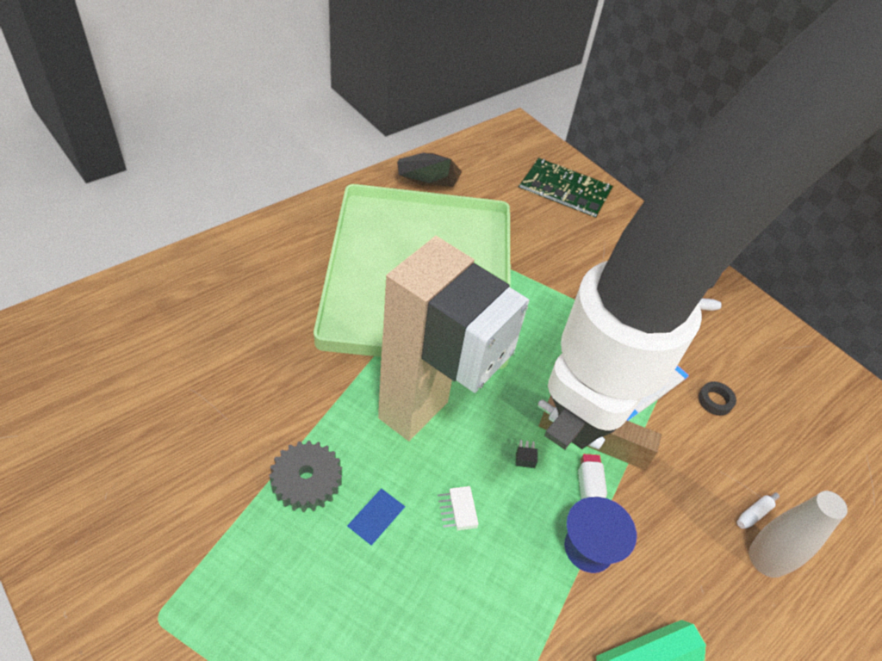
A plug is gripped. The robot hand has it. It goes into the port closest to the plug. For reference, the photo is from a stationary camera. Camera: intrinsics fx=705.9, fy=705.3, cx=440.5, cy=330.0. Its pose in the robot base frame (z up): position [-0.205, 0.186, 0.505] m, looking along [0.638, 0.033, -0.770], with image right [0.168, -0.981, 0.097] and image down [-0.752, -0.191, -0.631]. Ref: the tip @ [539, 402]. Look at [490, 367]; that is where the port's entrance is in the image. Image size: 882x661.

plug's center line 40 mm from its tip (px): [592, 438]
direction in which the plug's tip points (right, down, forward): [-0.78, -0.53, 0.33]
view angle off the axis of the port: 75.5 degrees
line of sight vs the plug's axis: 80.3 degrees

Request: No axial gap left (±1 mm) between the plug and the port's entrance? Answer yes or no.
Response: no
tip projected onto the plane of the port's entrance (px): [488, 367]

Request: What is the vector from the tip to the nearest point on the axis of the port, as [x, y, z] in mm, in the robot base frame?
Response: [1.9, -1.0, -1.4]

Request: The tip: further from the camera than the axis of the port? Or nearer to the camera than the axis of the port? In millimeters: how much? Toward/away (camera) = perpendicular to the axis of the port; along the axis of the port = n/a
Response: Hard to tell from this view: somewhere between 7 mm nearer and 4 mm further. I'd look again from closer, or from another side.

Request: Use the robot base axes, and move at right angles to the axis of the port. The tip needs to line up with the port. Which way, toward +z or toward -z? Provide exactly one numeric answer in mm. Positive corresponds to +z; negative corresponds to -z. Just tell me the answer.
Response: -1

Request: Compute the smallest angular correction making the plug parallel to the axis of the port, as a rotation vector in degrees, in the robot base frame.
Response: [0, 0, 0]

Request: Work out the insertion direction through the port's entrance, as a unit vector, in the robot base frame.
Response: [0.48, 0.88, 0.00]
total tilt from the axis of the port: 0.0 degrees
